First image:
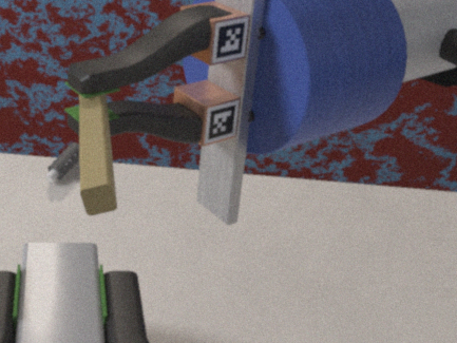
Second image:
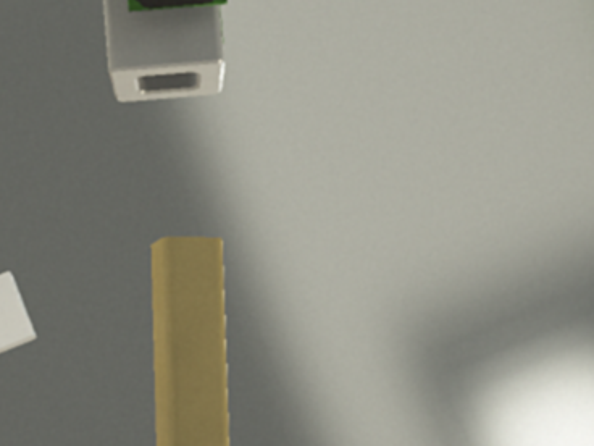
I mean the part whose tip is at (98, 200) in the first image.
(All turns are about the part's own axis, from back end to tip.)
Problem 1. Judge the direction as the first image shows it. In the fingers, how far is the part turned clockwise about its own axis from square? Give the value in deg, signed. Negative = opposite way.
-16
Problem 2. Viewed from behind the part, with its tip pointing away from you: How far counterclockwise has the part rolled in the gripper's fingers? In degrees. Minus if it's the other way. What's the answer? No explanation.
-16
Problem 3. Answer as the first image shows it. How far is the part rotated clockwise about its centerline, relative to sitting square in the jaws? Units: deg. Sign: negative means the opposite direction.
-16
